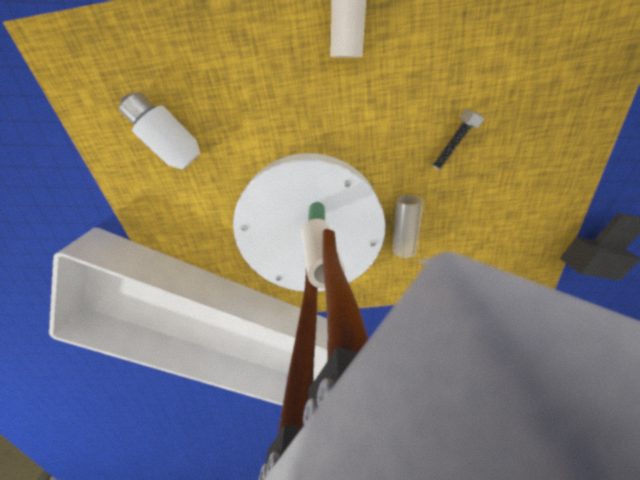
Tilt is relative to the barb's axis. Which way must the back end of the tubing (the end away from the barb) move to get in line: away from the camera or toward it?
Away from the camera
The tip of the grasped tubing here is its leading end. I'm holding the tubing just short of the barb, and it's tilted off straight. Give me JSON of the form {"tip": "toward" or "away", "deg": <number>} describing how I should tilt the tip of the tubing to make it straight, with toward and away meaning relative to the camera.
{"tip": "toward", "deg": 3}
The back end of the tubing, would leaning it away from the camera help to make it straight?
Yes
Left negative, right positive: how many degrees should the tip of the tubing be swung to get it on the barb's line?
7°
